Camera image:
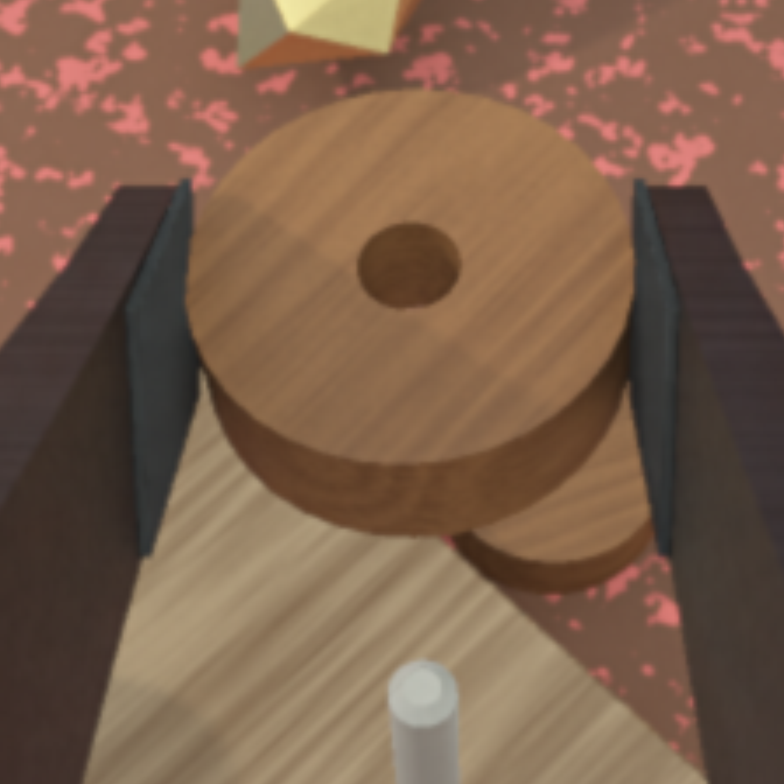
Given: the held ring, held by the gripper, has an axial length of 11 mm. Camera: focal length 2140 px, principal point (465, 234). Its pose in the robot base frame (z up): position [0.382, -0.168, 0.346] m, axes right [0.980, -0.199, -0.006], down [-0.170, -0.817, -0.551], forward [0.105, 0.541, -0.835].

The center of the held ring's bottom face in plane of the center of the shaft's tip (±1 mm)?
No
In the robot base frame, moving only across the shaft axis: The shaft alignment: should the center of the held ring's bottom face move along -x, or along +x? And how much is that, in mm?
-x, 1.7 mm
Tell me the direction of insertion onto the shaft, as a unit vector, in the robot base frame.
[0.00, 0.00, -1.00]
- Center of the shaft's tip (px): (422, 687)
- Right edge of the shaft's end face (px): (441, 686)
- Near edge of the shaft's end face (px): (423, 705)
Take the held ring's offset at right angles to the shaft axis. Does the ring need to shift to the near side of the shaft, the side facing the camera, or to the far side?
near
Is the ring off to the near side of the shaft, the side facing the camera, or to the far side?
far
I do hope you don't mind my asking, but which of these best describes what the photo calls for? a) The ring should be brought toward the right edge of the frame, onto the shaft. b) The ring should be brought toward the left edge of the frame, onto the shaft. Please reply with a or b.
b
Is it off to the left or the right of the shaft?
right
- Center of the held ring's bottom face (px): (418, 348)
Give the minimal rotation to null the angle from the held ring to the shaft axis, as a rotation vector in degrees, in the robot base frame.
[2, 2, 0]
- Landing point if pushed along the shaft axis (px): (432, 642)
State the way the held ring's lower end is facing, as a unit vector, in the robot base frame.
[0.03, -0.03, -1.00]
